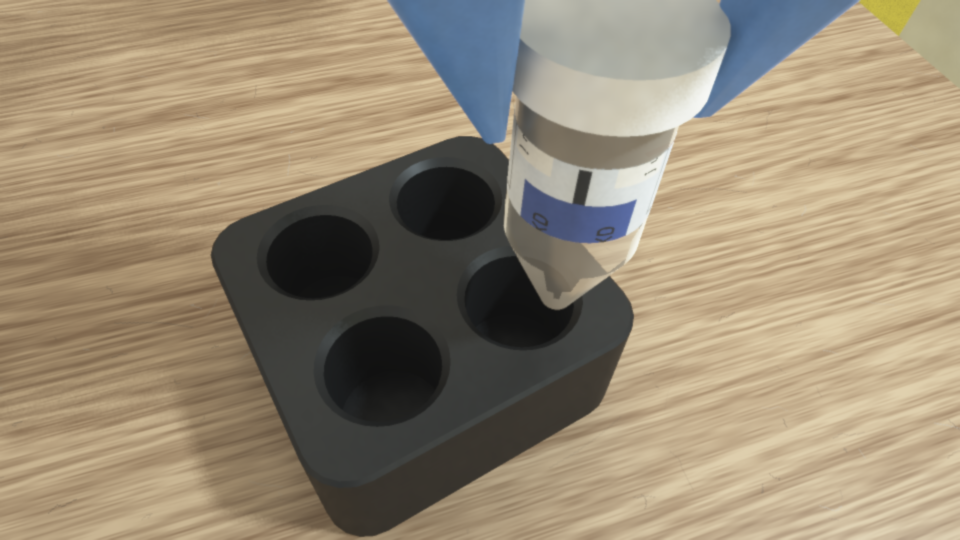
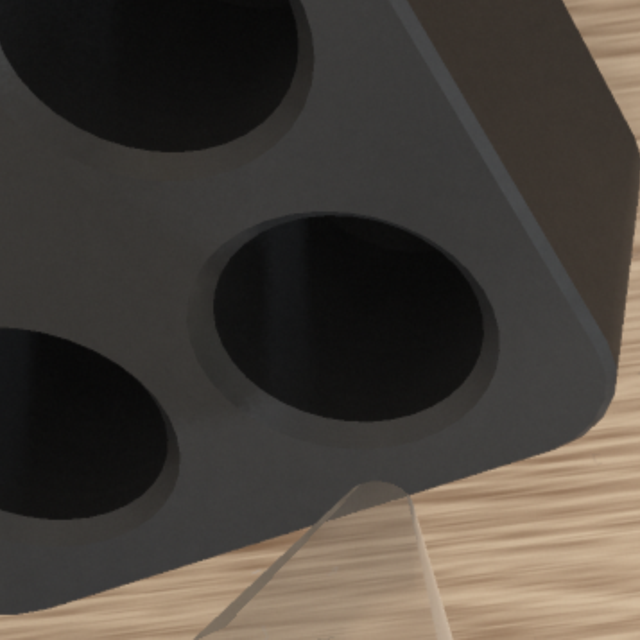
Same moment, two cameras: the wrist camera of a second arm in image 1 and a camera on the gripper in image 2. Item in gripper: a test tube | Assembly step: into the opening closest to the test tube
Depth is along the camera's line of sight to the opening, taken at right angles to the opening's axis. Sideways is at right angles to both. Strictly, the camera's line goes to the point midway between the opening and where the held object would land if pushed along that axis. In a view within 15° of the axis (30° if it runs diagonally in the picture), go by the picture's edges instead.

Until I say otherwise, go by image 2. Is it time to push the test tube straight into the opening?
Not yet. Swing the test tube's rear end 2° away from the camera, pivoting on its tip. Shift the test tube 9 mm left and 8 mm towards the camera. Then guide it straight in.
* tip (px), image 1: (555, 297)
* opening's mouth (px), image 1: (519, 295)
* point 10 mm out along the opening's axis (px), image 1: (522, 271)
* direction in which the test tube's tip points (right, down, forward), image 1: [-0.03, 0.63, 0.78]
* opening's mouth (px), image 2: (344, 336)
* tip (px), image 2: (379, 507)
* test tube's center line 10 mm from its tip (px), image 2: (355, 589)
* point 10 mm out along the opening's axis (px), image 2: (318, 406)
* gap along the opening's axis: 13 mm
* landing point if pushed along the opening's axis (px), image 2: (407, 409)
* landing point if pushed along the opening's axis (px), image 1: (549, 327)
